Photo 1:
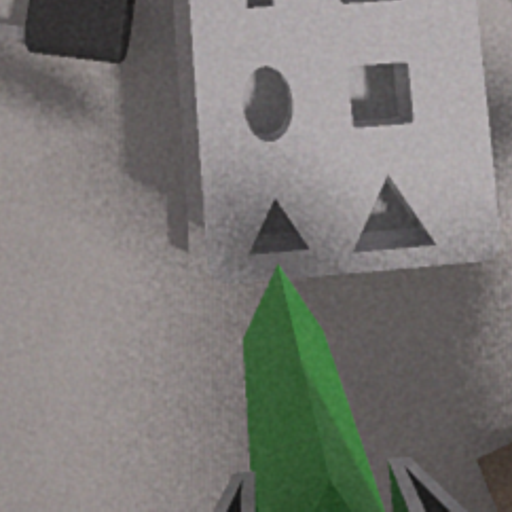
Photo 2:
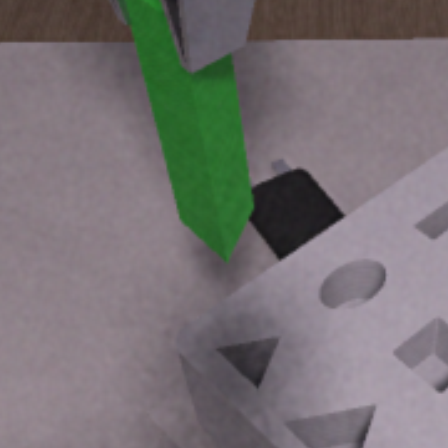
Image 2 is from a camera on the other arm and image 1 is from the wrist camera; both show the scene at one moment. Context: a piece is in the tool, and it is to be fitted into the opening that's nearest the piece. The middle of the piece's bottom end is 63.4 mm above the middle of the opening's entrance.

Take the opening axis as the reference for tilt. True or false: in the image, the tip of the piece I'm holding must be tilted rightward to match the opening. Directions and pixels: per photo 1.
True
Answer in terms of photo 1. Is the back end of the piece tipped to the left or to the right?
right
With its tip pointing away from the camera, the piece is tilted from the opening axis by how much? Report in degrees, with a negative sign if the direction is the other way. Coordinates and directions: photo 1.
-2
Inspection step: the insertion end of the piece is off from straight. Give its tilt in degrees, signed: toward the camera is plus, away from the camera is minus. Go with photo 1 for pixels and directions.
2°
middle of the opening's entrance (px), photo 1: (277, 233)
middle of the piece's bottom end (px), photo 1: (281, 310)
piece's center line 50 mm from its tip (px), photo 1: (307, 437)
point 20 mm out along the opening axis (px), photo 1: (281, 251)
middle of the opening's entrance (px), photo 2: (251, 357)
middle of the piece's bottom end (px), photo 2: (220, 230)
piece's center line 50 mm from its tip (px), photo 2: (193, 93)
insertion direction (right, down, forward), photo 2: [0.01, 0.56, 0.83]
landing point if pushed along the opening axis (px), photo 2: (243, 354)
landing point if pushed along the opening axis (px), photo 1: (270, 238)
